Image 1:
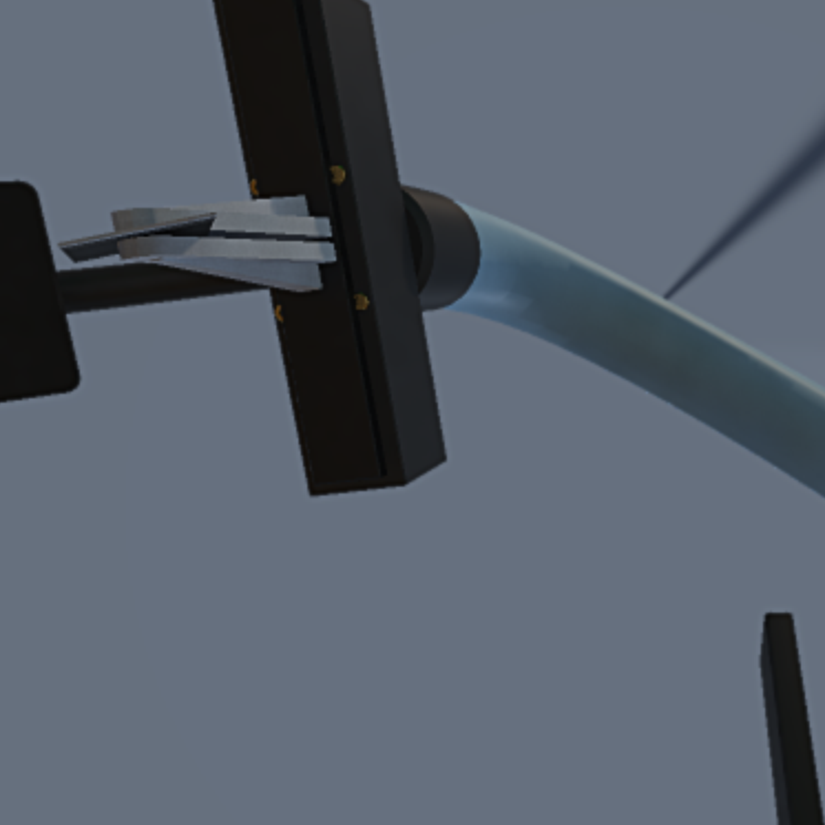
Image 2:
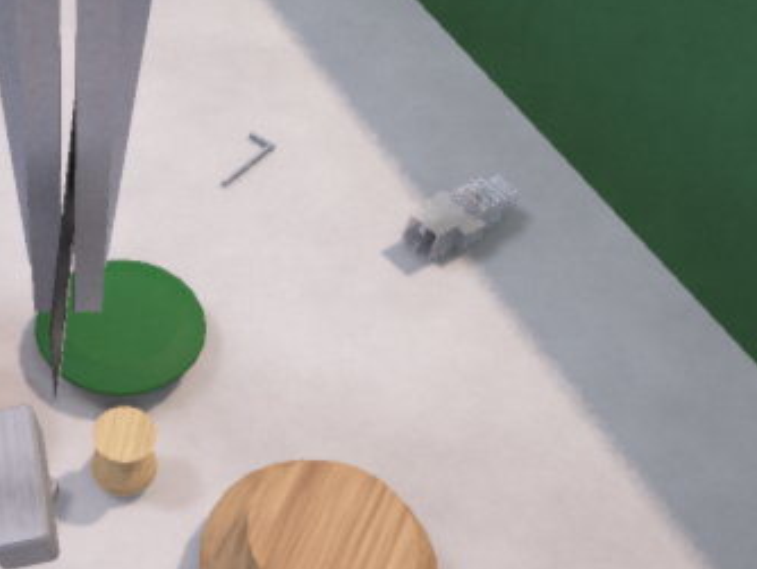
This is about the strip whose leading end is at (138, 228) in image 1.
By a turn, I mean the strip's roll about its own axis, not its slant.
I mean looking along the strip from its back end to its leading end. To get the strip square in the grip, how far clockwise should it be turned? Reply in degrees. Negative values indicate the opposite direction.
-6
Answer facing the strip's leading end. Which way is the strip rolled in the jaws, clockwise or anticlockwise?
Anticlockwise
